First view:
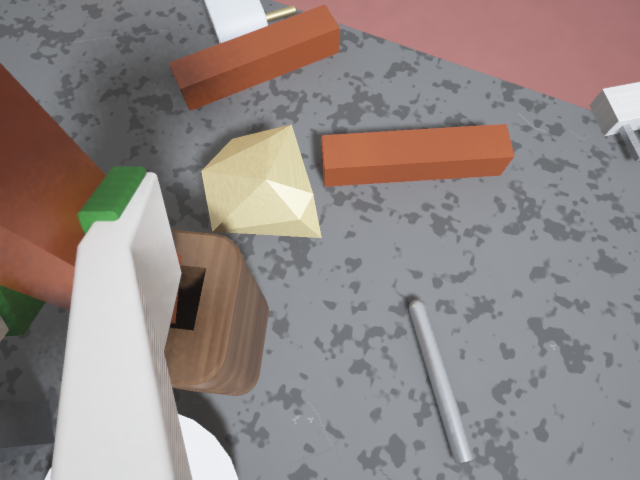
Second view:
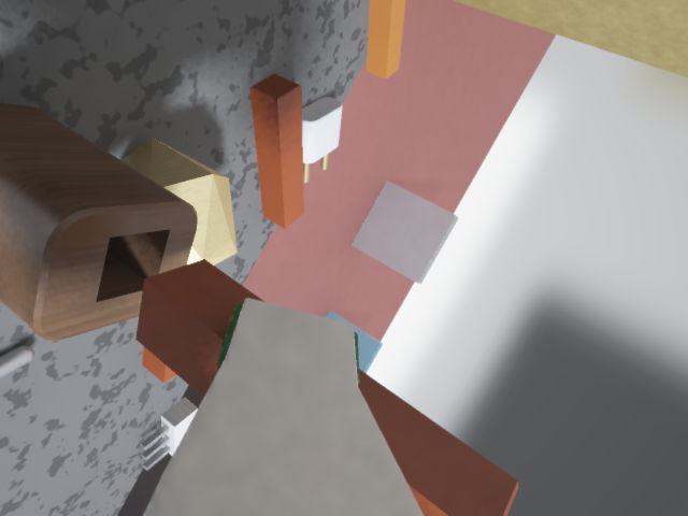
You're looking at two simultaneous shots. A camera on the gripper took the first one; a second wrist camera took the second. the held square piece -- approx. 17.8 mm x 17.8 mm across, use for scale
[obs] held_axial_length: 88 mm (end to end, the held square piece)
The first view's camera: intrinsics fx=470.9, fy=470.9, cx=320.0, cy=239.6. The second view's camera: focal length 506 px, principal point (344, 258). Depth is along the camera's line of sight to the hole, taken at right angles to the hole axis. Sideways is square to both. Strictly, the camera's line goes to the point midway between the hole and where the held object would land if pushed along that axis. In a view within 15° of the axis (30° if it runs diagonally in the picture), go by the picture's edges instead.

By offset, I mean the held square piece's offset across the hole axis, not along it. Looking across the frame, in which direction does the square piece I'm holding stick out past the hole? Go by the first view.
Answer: To the left.
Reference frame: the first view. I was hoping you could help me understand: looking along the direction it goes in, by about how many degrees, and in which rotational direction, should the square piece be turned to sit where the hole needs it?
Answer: 7° clockwise
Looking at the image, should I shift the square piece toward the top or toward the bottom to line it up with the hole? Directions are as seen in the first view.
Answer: Shift it toward the top of the image.
